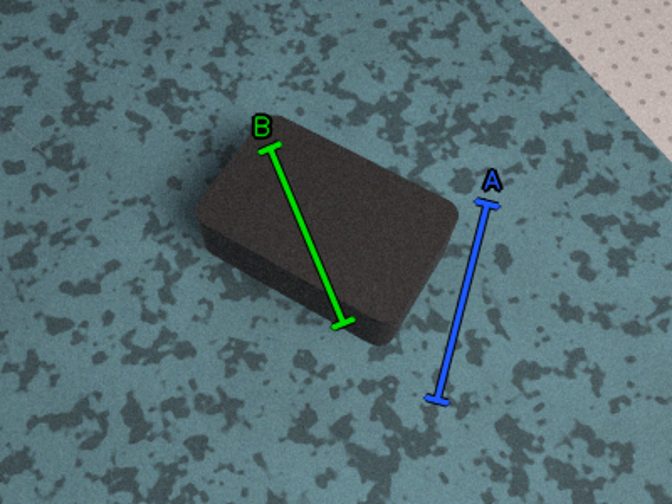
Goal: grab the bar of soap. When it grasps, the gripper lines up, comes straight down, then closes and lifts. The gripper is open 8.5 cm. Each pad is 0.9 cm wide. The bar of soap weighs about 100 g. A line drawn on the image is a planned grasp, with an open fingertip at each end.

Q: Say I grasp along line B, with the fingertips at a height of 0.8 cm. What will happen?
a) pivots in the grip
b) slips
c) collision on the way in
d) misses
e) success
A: c
